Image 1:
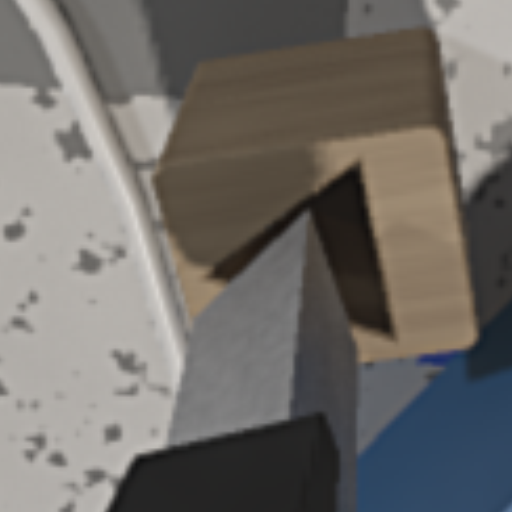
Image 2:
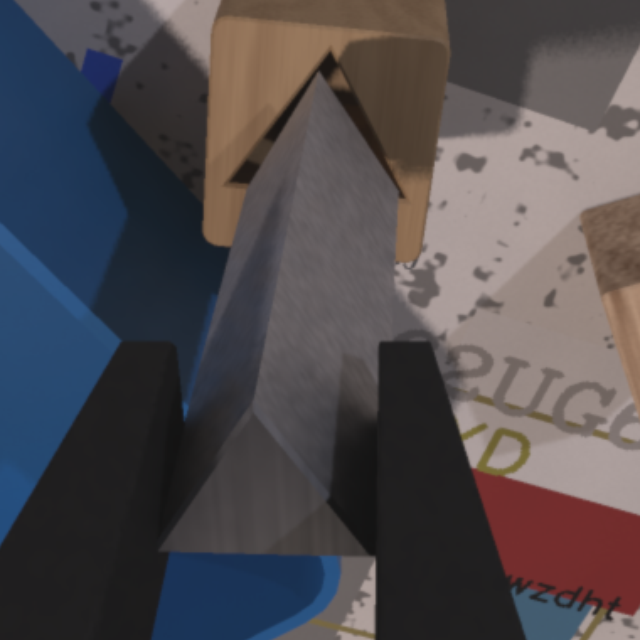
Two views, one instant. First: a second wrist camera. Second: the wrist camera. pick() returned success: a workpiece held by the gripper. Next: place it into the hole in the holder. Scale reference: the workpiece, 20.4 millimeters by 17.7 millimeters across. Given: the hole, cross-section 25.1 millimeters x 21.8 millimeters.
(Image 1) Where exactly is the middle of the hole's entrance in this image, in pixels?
(319, 261)
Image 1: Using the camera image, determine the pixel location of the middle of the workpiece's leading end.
(287, 292)
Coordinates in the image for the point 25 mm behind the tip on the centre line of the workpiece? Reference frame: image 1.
(273, 415)
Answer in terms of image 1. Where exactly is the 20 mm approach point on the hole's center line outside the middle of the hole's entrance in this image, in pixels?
(309, 344)
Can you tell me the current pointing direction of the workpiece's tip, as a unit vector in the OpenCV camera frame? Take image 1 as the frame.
[-0.02, -0.50, 0.86]
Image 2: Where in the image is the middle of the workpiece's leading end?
(321, 150)
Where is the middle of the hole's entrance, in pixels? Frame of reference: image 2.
(321, 147)
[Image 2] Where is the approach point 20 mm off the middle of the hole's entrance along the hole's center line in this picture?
(313, 224)
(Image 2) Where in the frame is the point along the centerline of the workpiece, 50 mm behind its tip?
(278, 406)
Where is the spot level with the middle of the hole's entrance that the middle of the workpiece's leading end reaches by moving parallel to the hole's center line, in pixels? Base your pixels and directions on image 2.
(324, 125)
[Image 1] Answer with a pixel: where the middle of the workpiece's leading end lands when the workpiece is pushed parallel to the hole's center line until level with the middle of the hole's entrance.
(291, 264)
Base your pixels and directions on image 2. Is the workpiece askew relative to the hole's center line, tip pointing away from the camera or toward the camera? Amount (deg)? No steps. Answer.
Toward, 0.9°
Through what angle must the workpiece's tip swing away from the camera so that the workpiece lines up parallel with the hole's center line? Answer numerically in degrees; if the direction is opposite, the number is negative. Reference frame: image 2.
0.9
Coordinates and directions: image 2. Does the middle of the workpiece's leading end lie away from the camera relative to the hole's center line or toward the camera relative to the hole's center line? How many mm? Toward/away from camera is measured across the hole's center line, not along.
Toward, 3.5 mm
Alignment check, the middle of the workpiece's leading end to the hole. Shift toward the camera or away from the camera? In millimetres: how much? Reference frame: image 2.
Away, 3.5 mm
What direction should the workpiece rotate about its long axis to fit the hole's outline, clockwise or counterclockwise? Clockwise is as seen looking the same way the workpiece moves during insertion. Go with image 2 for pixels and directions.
Clockwise
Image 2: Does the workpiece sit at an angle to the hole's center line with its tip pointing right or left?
Right
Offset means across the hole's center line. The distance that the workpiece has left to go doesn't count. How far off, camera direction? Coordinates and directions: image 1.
1.0 mm too far from the camera.
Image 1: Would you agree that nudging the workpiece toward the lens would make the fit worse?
No
